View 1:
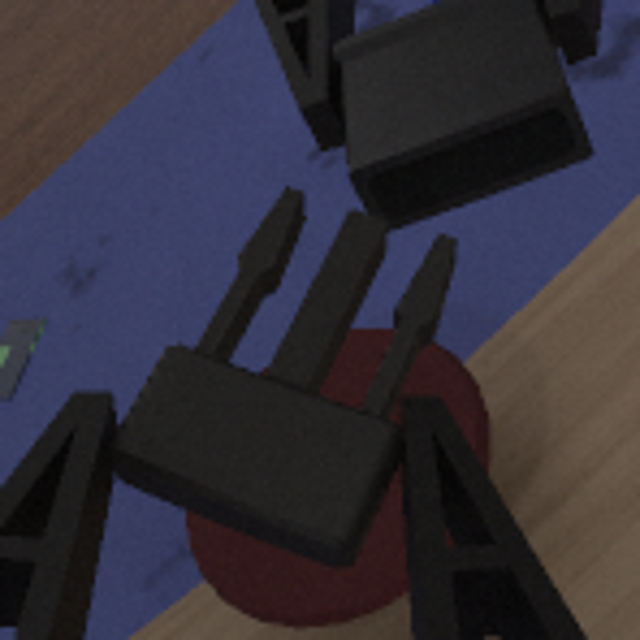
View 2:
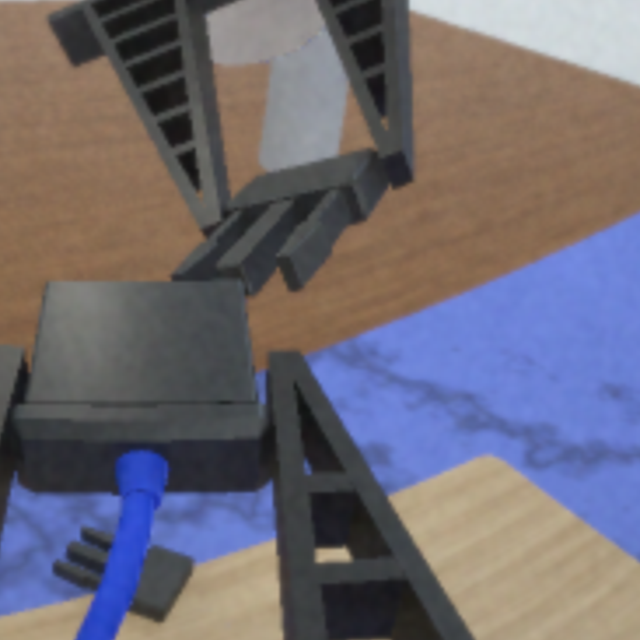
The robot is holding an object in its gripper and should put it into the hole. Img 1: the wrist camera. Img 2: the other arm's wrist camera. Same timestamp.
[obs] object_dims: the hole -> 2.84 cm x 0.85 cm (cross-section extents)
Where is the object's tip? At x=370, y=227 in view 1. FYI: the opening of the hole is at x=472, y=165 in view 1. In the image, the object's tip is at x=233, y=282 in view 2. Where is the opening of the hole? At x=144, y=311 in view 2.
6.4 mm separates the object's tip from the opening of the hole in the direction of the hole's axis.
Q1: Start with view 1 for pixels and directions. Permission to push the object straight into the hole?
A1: Not yet. Swing the object's tail end 26° to the right and 12° nearer to the camera, pivoting on its tip. Twist it 25° anticlockwise, as seen from its tail end. Move the object 14.8 mm to the right and 2.9 mm nearer to the camera. Then slide it straight in.

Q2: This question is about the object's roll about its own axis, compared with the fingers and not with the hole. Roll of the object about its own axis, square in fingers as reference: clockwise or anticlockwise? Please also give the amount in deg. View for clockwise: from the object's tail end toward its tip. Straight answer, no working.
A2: Anticlockwise, 2°
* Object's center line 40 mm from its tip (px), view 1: x=241, y=483
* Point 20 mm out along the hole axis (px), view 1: x=492, y=260
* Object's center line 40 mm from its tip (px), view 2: x=313, y=190
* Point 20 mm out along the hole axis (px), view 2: x=146, y=244
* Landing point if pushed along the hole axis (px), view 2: x=236, y=305
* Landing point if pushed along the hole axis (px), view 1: x=367, y=198

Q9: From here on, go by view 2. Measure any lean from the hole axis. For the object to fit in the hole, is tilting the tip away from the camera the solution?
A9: Yes
